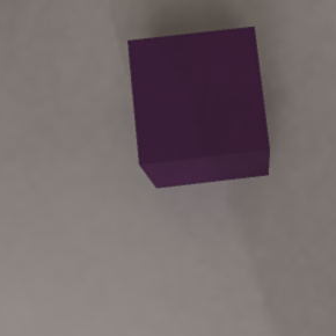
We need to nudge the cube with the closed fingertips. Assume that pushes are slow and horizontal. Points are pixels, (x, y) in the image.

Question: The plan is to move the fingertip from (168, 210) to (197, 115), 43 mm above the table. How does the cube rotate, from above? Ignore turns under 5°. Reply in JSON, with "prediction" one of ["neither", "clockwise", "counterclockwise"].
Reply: {"prediction": "neither"}

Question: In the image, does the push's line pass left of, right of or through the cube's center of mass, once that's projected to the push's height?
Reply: Through it

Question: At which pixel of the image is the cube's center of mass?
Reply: (202, 112)

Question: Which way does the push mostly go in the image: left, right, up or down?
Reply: up
